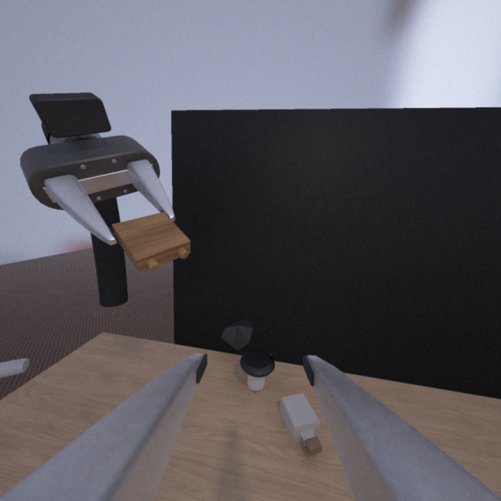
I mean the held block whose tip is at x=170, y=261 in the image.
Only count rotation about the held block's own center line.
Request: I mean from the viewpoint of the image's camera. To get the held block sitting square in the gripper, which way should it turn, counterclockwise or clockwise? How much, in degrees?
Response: 7° counterclockwise
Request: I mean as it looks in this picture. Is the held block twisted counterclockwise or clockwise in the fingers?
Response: Clockwise
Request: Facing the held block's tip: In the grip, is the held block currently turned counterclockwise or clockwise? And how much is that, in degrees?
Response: 7° clockwise
